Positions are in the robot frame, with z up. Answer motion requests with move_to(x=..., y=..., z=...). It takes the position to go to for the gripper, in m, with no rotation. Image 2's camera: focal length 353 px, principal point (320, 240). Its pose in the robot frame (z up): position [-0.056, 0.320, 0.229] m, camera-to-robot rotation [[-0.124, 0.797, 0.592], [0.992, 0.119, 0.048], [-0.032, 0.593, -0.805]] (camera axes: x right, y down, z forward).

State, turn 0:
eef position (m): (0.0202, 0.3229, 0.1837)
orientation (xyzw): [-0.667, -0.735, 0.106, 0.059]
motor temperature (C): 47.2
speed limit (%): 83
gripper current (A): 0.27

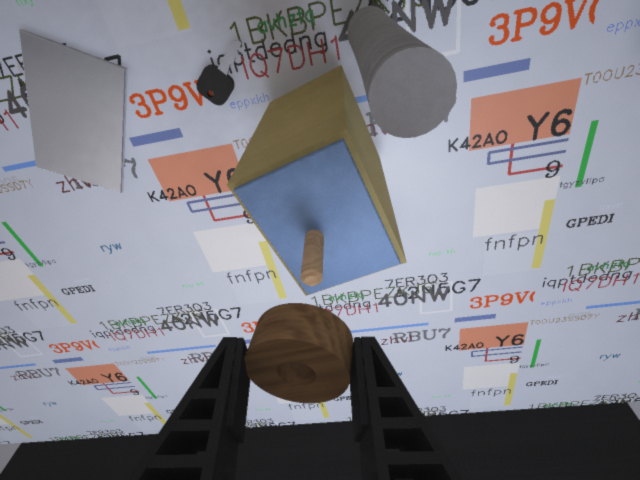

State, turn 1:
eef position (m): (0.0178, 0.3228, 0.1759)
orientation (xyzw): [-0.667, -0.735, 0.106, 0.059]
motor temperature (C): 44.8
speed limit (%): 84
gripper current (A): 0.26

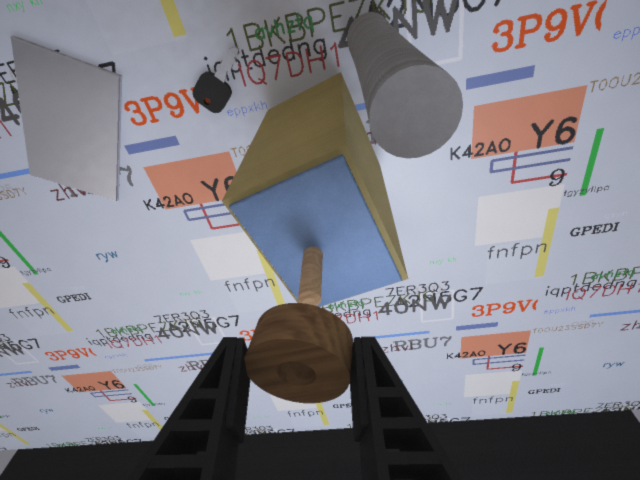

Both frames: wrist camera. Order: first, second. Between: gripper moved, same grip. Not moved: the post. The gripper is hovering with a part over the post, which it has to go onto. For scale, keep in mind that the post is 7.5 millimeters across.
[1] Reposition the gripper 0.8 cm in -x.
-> move_to(x=0.0098, y=0.3228, z=0.1759)
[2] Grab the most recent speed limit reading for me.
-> 84%
